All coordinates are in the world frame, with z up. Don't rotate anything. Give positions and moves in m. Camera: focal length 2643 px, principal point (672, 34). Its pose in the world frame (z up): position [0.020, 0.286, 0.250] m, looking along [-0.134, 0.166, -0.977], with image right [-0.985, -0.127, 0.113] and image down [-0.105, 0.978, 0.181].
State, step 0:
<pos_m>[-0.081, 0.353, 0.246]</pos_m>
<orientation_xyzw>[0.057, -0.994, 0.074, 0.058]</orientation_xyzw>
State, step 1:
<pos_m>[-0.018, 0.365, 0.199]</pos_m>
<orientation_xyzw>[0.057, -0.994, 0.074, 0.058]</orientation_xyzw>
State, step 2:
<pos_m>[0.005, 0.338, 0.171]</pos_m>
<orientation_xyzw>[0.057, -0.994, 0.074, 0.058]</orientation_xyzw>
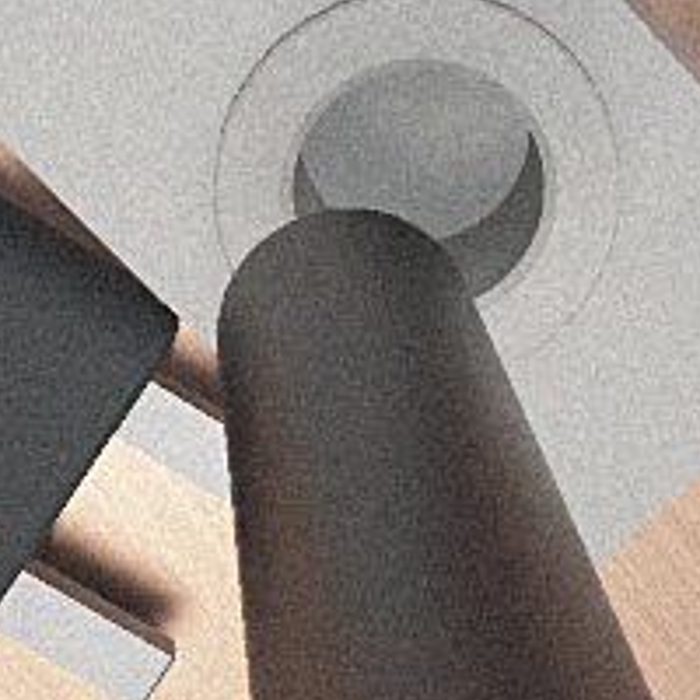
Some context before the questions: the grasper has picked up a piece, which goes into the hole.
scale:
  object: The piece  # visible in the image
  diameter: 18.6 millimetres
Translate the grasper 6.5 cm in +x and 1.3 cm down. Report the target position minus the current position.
[0.065, 0.000, -0.013]
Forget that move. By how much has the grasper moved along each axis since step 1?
[0.023, -0.027, -0.028]
